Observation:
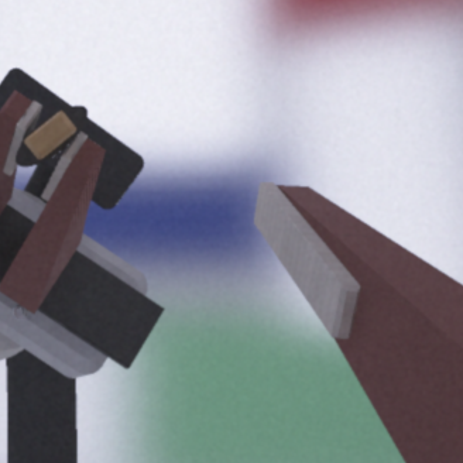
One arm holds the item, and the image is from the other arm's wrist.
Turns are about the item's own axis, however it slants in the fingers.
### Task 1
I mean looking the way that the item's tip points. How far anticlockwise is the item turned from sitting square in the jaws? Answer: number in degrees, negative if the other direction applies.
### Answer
18
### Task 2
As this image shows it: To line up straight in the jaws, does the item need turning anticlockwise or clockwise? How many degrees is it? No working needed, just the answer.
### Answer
18° anticlockwise
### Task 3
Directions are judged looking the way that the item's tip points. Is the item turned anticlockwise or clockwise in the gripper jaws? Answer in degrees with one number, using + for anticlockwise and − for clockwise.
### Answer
18
